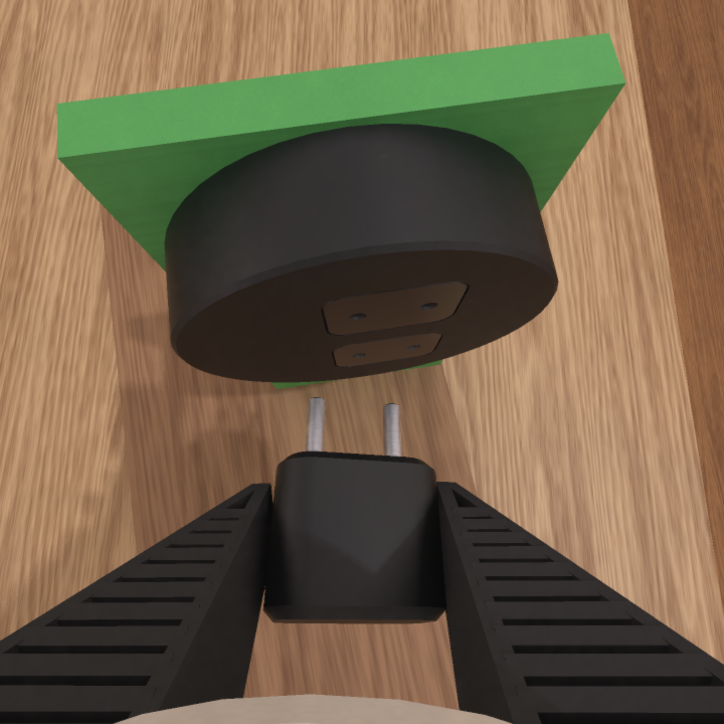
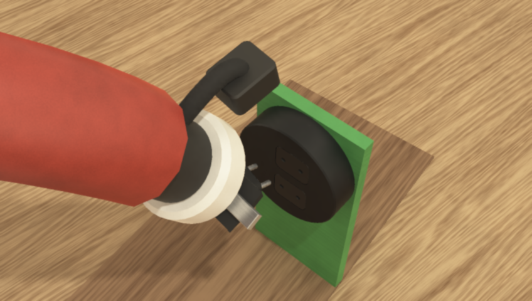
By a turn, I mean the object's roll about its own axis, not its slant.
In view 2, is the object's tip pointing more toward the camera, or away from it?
Away
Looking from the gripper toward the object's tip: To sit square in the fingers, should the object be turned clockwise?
No
